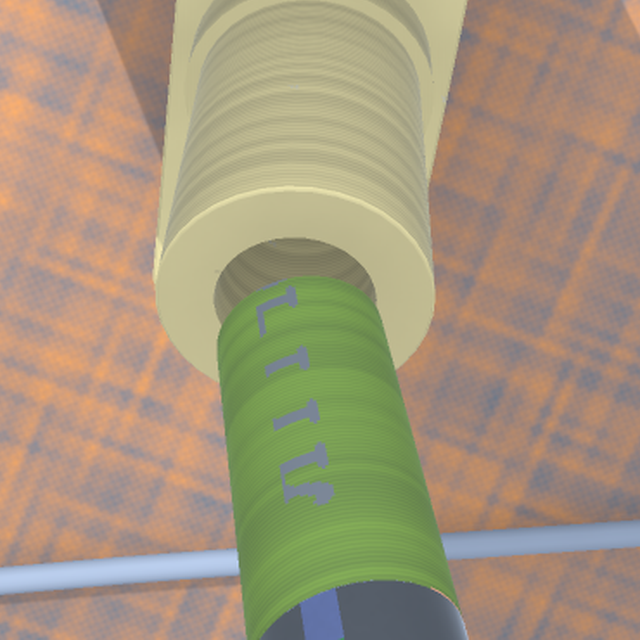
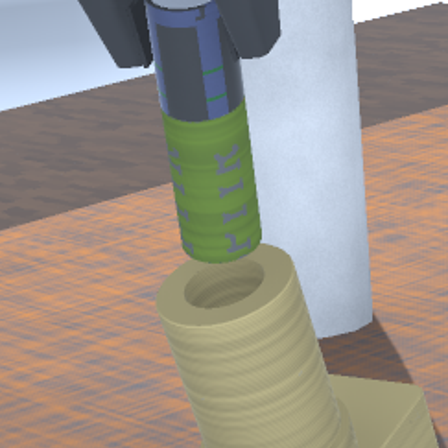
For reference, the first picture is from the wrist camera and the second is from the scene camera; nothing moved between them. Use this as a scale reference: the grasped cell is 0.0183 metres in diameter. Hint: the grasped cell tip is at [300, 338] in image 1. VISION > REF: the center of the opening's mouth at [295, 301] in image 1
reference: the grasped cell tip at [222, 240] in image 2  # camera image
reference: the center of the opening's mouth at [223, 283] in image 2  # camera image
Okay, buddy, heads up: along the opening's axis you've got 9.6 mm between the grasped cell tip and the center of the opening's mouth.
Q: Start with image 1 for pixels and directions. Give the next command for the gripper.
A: Tilt the grasped cell's back end 10 degrees left, pivoting on its tip. Move the grasped cell 1 mm left and 3 mm away from the camera. Then guide it straight in.
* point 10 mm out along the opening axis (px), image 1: [291, 363]
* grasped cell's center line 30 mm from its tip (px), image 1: [344, 573]
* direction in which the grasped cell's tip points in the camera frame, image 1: [-0.18, -0.48, 0.86]
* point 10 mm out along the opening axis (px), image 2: [212, 247]
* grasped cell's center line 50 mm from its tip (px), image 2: [195, 49]
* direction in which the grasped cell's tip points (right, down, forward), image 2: [0.16, 0.72, 0.67]
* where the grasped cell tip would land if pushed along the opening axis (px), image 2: [233, 274]
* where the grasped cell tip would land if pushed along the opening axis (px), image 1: [303, 280]
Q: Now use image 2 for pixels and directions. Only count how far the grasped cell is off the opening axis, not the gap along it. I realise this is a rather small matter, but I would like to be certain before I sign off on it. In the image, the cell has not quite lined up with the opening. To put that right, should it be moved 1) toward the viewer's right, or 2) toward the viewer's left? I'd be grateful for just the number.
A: 2
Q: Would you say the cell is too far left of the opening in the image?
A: No
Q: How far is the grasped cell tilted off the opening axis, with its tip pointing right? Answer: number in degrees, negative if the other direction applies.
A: -8
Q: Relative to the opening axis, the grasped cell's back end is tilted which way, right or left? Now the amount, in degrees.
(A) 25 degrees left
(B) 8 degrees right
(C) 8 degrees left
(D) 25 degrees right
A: B
